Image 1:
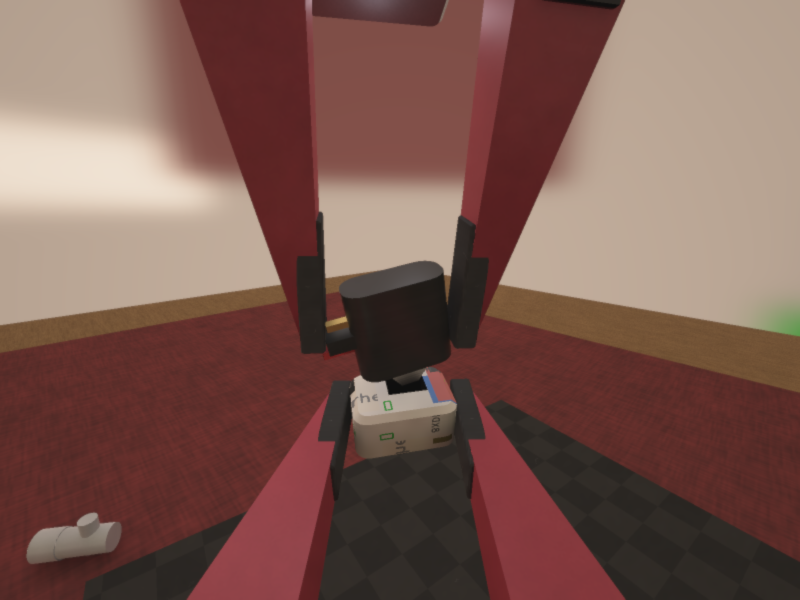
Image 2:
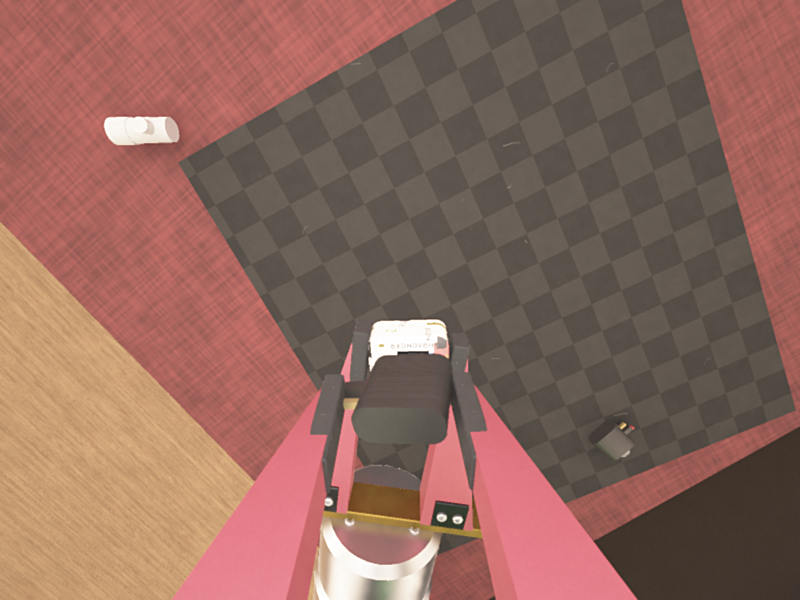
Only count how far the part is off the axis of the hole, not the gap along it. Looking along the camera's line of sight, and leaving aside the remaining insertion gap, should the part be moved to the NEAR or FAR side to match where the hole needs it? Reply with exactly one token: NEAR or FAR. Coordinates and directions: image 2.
FAR
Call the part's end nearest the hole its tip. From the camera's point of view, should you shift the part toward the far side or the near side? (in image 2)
The far side
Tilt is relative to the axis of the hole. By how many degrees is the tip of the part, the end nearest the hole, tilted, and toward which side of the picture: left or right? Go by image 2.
8.3° to the right
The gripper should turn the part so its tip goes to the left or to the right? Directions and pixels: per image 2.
So the tip goes to the left.
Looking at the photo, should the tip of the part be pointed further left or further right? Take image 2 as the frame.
It should be pointed further left.
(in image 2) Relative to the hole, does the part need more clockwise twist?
Yes.
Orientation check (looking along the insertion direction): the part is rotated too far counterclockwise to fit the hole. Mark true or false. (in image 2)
True
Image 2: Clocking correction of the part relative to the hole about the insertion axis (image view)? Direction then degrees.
CW 5.9 deg
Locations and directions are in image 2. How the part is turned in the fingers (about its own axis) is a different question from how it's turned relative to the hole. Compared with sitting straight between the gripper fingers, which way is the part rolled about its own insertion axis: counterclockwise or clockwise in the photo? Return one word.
counterclockwise
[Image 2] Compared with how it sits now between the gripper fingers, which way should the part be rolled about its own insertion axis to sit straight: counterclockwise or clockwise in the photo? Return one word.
clockwise
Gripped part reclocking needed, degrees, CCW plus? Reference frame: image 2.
-8.7°
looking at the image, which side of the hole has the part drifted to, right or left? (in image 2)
right
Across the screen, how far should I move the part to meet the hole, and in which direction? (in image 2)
1.3 mm to the left
